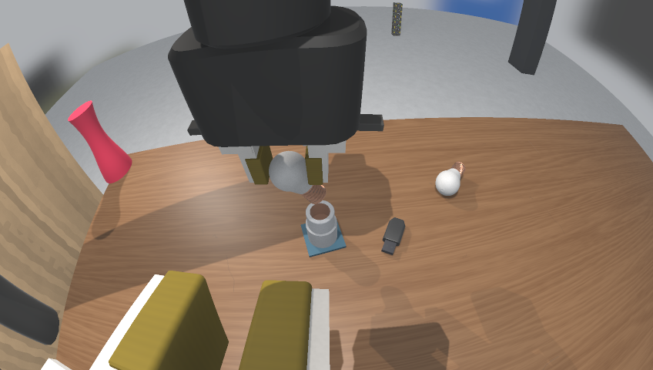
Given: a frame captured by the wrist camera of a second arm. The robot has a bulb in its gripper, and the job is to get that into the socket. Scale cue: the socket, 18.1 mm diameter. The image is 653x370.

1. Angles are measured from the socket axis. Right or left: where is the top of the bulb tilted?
left

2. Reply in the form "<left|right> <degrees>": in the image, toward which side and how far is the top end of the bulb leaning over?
left 33
